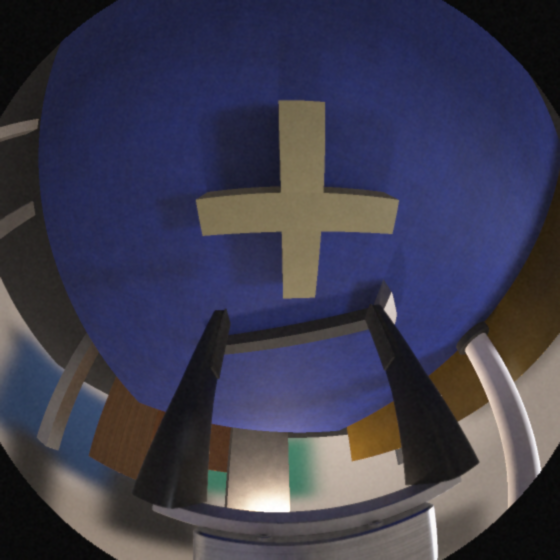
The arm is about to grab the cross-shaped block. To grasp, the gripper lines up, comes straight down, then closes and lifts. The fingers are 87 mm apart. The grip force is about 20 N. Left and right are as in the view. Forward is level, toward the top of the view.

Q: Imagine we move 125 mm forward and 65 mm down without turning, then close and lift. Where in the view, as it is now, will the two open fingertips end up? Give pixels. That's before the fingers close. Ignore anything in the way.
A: (233, 108) and (358, 110)

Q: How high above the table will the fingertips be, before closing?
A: 10 mm

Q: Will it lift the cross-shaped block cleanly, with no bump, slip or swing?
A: Yes
